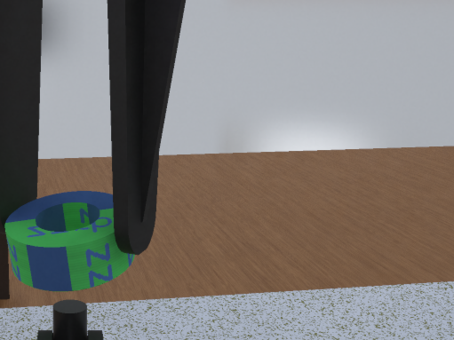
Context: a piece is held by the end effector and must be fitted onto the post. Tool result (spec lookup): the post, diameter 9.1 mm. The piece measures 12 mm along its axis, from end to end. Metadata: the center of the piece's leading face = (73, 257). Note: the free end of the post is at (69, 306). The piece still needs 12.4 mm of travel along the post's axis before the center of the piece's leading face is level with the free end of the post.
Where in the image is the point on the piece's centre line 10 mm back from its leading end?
(68, 224)
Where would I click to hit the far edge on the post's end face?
(70, 299)
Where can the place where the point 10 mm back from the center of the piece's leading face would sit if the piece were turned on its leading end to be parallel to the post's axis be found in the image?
(73, 221)
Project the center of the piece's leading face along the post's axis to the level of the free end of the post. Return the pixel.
(73, 301)
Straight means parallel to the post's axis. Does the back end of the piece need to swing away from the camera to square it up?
Yes
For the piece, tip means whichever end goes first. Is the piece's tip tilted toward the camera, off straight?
No.
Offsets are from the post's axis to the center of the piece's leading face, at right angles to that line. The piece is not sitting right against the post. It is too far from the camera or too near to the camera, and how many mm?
Too far from the camera, by 3.0 mm.
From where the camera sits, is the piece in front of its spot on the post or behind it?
behind
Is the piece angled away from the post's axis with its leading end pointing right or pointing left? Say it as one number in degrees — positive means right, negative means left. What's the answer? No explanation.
7
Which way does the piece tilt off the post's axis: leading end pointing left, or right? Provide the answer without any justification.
right
